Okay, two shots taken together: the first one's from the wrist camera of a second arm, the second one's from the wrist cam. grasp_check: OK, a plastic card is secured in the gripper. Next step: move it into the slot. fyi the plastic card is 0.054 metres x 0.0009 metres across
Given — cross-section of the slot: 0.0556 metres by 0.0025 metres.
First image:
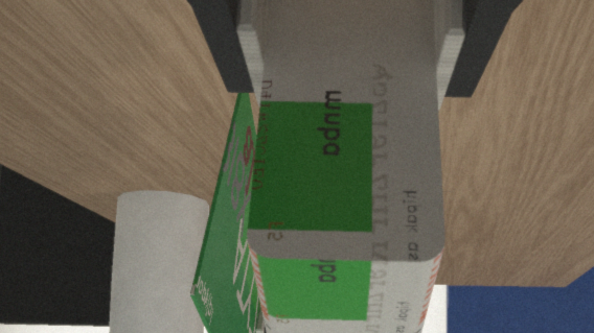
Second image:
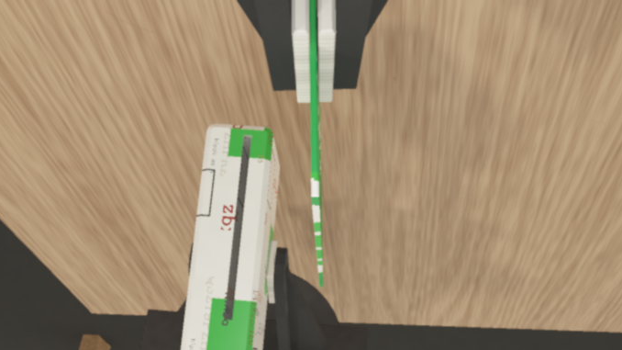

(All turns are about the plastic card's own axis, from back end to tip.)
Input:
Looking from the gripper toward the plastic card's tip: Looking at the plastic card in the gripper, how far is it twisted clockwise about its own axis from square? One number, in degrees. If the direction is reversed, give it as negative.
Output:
0
